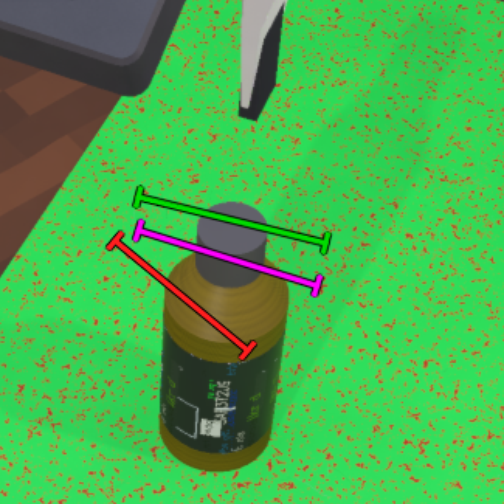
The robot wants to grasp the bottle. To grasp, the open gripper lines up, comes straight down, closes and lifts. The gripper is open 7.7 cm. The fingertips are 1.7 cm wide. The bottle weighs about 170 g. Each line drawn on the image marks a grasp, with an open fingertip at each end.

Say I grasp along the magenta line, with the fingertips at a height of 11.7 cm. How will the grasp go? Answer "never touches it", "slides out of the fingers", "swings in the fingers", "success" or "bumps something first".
success
